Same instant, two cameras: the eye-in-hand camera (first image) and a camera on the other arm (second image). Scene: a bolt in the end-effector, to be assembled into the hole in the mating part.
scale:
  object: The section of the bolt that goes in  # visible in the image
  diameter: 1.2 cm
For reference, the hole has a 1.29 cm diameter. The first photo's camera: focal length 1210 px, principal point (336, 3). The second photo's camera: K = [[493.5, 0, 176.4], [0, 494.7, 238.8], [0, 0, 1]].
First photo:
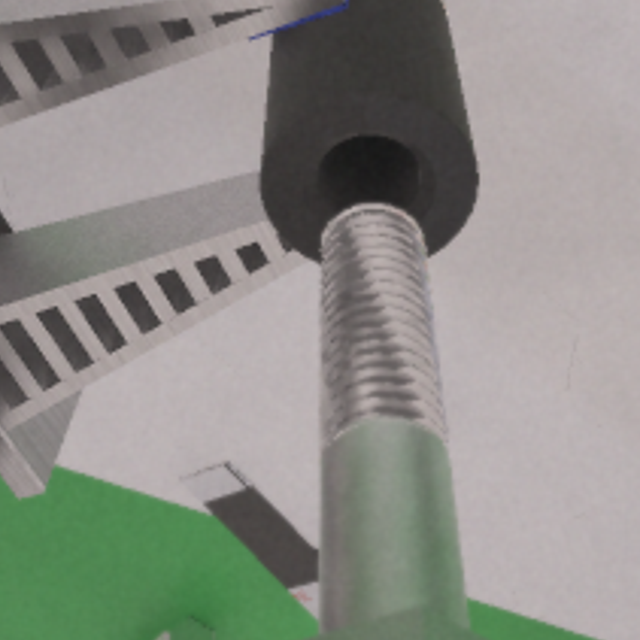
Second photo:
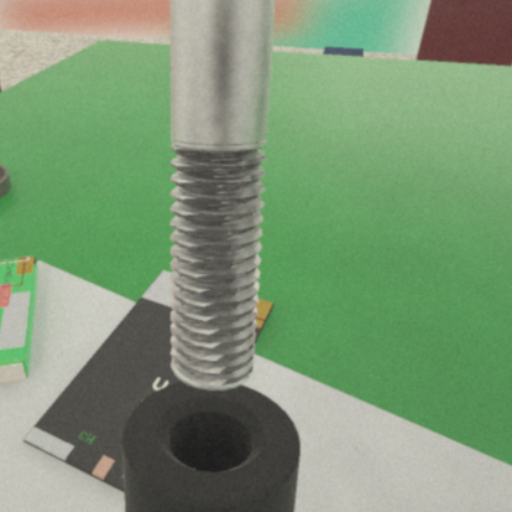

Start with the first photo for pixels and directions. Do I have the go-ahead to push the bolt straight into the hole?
Yes. It's lined up and straight, so slide it straight in.
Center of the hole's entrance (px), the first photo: (369, 187)
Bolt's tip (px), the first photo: (372, 243)
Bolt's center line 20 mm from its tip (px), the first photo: (379, 369)
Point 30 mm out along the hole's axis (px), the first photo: (379, 361)
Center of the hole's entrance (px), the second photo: (210, 430)
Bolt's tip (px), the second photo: (212, 367)
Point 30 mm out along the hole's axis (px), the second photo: (215, 242)
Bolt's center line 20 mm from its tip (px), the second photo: (215, 234)
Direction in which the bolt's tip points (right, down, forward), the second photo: [0.00, 0.94, 0.33]
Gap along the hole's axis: 11 mm
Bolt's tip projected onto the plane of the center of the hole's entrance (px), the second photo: (210, 430)
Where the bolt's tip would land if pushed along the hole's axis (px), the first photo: (369, 187)
